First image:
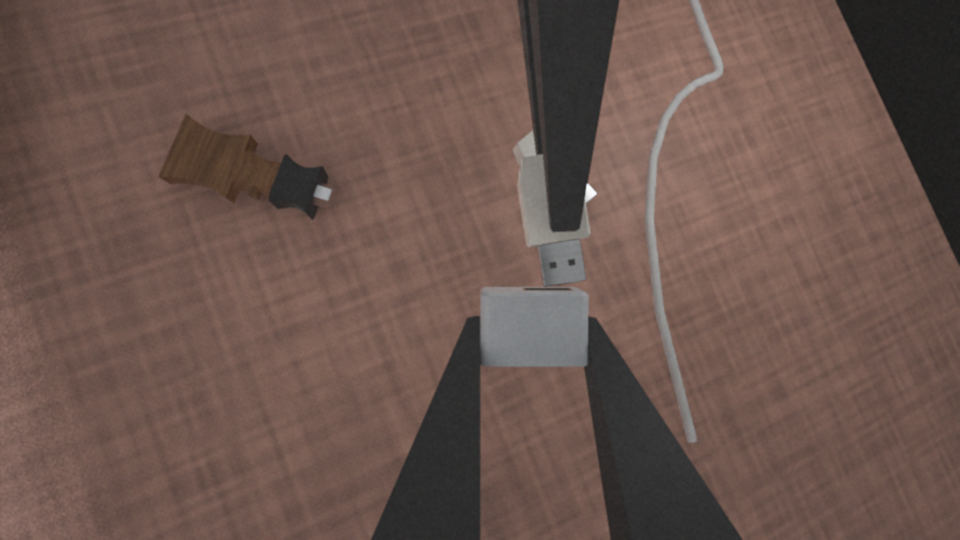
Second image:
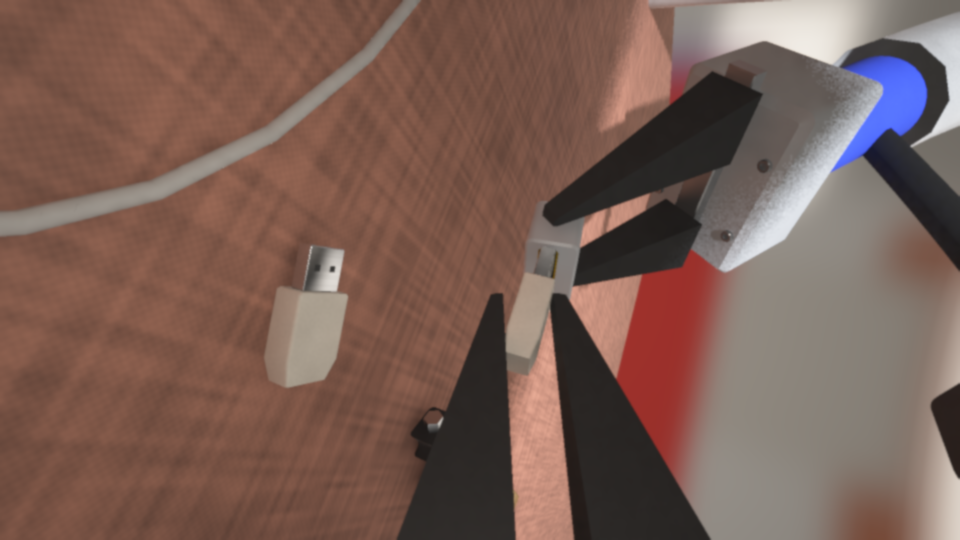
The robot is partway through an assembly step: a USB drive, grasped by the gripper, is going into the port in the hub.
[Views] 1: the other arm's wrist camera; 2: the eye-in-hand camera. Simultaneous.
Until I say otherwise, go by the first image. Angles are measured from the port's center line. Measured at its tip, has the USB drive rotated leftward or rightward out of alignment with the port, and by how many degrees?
Rightward, 9°
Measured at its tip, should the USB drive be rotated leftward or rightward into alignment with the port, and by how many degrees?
Leftward, 9°
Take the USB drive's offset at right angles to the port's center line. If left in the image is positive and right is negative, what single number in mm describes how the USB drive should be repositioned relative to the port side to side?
+4.7 mm
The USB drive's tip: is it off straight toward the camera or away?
Toward, by 2°.
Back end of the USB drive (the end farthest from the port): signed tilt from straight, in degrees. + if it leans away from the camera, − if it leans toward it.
2°
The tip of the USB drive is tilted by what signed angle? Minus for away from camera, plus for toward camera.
+2°
